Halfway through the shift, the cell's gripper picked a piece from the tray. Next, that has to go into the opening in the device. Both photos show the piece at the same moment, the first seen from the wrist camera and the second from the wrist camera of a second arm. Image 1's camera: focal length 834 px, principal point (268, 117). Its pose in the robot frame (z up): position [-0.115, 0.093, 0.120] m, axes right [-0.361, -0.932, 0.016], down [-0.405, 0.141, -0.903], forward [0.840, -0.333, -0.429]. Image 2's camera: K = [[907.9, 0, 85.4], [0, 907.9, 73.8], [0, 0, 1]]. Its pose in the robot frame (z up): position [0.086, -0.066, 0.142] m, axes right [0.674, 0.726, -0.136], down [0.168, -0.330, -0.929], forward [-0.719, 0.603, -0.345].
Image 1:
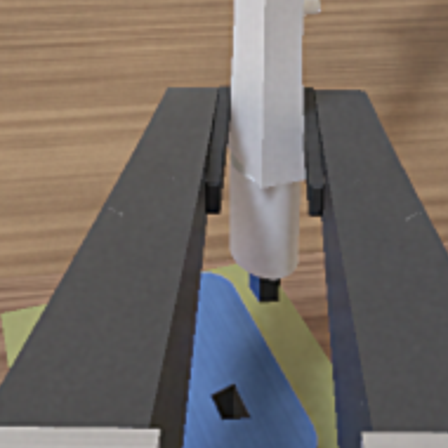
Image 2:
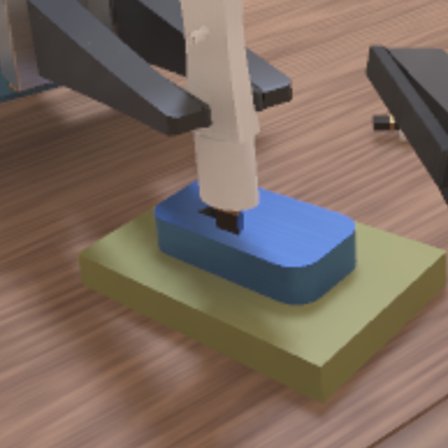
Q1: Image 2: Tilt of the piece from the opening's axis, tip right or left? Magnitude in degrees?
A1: 0°
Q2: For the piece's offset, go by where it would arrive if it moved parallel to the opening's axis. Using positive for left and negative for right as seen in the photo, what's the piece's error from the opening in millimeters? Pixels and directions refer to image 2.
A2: -3.7 mm
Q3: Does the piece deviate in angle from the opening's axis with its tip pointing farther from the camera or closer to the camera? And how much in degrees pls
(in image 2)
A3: 0°
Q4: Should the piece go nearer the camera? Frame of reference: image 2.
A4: No
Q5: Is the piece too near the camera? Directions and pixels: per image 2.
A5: Yes
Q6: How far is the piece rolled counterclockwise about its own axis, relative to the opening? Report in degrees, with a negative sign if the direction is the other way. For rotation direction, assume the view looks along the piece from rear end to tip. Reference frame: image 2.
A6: +2
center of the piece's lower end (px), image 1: (262, 293)
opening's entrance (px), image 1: (229, 403)
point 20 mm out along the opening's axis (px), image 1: (228, 279)
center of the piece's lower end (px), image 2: (232, 228)
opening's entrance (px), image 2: (212, 212)
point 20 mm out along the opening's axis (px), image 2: (204, 131)
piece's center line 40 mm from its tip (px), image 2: (214, 44)
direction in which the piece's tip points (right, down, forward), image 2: [0.14, 0.93, 0.34]
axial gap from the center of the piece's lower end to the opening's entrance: 5.3 mm
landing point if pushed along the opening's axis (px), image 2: (234, 251)
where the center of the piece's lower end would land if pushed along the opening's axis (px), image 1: (262, 322)
